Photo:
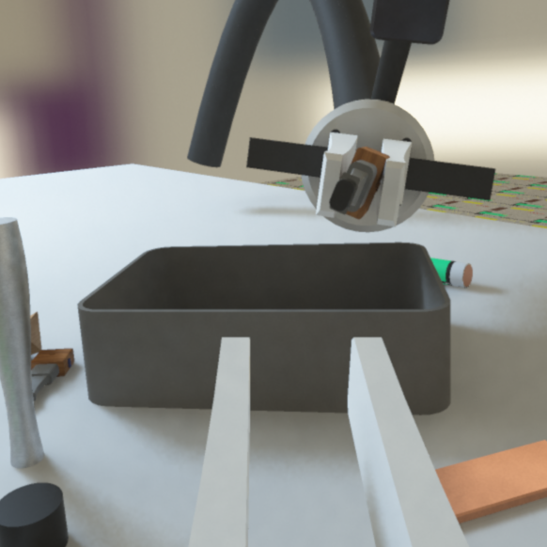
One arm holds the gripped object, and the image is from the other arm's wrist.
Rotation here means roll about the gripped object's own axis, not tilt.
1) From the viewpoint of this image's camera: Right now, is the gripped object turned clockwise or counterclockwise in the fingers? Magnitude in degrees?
clockwise, 14°
